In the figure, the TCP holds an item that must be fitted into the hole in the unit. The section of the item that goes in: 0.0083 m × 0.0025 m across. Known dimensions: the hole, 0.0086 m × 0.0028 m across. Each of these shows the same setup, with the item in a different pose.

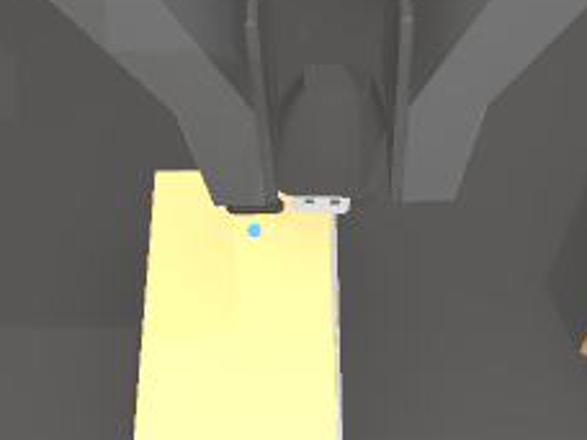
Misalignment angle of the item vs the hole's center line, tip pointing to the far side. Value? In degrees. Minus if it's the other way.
-1
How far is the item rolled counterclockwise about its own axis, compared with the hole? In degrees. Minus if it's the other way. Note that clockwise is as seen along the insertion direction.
0
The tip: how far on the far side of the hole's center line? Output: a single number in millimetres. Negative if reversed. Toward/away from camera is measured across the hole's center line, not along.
-0.9
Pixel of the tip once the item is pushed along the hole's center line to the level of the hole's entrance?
[320, 208]
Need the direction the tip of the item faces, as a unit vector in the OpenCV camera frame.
[-0.07, 0.54, 0.84]
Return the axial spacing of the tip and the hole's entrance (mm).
0.4

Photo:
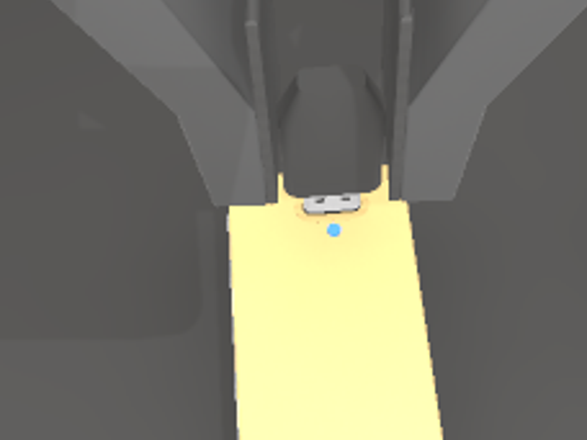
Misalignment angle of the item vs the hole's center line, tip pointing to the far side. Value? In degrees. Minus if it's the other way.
0
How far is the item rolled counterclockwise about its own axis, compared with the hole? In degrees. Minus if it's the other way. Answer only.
0
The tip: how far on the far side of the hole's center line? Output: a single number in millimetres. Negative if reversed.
0.0
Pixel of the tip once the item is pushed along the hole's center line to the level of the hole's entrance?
[332, 205]
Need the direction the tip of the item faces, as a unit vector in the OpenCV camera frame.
[0.01, 0.52, 0.85]
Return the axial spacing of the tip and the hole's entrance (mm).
0.2

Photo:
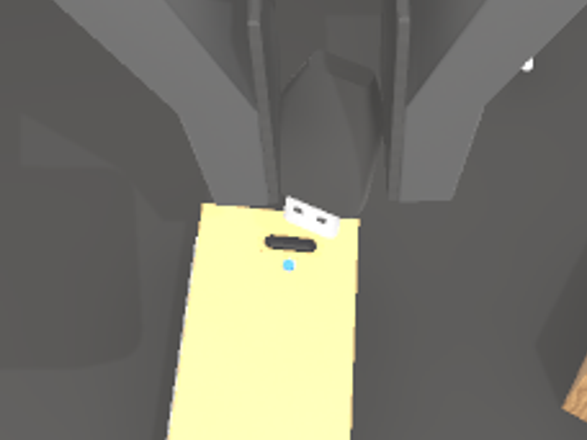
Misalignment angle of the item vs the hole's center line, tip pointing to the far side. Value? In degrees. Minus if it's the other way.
-7
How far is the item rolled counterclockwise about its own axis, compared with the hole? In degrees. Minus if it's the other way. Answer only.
-21
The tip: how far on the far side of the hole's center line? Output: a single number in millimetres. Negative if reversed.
-8.4
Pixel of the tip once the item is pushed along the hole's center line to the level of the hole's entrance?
[298, 290]
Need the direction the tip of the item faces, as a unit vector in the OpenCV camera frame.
[-0.14, 0.67, 0.73]
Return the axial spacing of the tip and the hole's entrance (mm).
18.5

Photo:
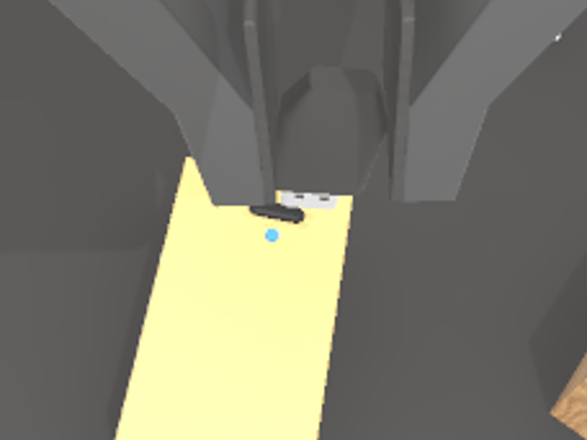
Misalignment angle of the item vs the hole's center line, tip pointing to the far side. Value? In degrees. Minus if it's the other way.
0
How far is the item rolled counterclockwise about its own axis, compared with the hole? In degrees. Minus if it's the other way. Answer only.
9
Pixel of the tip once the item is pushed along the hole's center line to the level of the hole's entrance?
[303, 217]
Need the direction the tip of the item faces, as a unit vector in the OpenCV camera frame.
[-0.16, 0.50, 0.85]
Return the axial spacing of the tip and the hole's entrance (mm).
4.9

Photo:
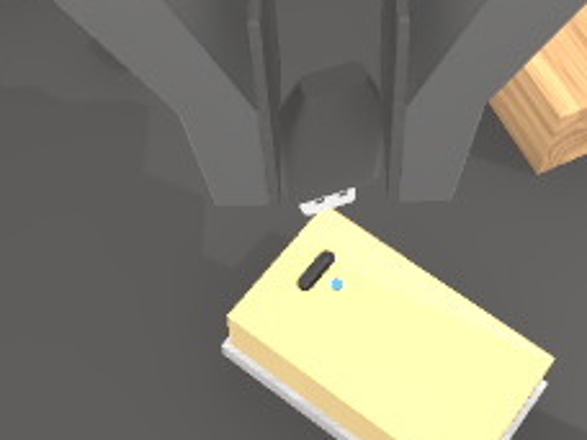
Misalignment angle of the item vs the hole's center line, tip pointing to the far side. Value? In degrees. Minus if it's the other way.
-1
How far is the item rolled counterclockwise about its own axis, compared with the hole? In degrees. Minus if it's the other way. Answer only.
-32
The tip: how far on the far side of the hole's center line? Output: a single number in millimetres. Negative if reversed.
0.6
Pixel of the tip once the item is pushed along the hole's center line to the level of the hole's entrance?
[323, 267]
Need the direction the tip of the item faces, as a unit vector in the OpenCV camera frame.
[-0.02, 0.50, 0.86]
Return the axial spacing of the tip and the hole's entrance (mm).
21.8
